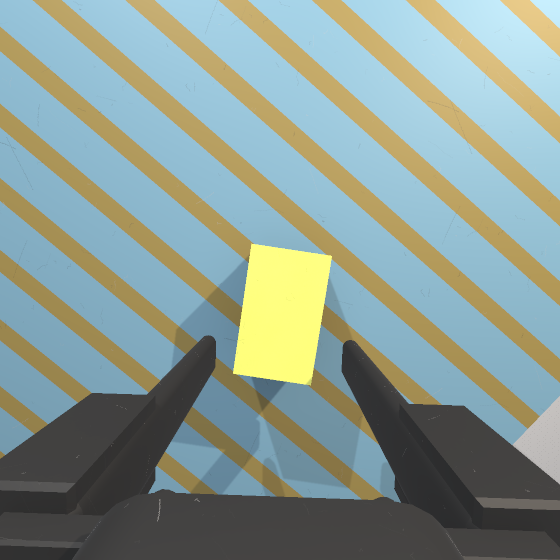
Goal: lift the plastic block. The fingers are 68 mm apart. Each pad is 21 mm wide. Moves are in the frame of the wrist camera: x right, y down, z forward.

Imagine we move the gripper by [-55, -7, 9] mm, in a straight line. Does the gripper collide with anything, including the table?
Yes.

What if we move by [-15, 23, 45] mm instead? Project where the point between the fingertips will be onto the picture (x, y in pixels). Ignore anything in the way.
[257, 372]

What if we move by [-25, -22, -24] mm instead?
[223, 321]
